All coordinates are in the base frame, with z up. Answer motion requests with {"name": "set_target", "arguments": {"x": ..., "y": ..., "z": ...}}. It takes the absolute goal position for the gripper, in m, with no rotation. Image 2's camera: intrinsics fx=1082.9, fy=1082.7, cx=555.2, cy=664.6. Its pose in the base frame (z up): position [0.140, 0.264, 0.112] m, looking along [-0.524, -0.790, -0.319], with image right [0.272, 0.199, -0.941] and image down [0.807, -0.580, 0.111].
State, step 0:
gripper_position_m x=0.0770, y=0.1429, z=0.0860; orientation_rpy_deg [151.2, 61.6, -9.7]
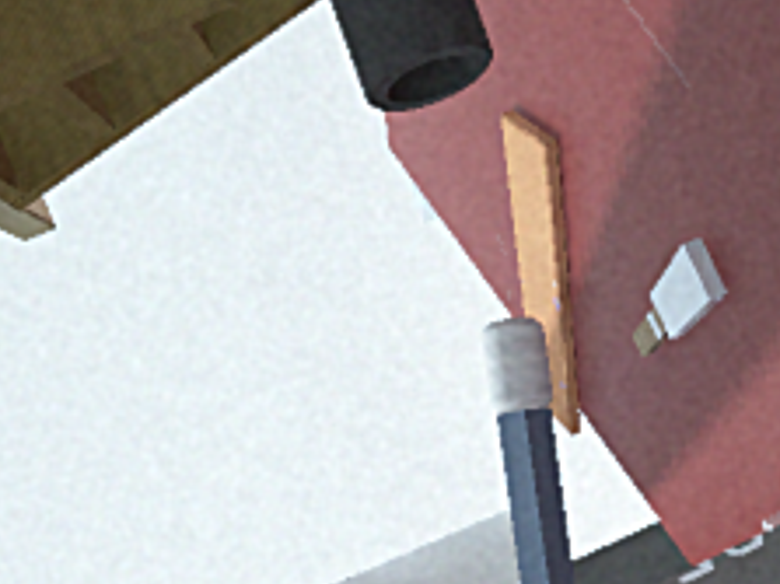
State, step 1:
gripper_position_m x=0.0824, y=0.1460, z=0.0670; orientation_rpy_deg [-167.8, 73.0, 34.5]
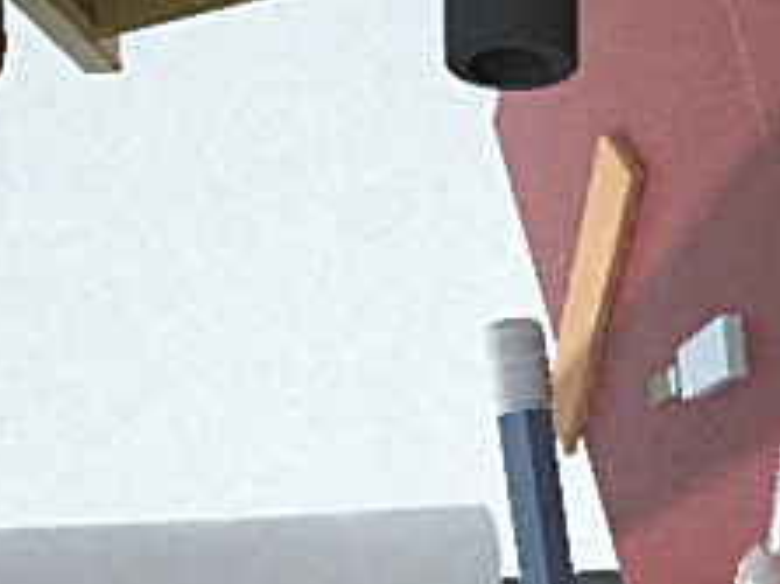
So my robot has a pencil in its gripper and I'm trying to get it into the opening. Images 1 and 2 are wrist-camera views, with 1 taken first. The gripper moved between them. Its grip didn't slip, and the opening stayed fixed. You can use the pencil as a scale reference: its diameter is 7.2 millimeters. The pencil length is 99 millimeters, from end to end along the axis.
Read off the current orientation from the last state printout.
[-167.8, 73.0, 34.5]
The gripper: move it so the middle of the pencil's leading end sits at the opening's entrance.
{"name": "set_target", "arguments": {"x": 0.0676, "y": 0.1664, "z": 0.0666}}
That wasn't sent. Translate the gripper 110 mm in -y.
{"name": "set_target", "arguments": {"x": 0.0824, "y": 0.0360, "z": 0.0670}}
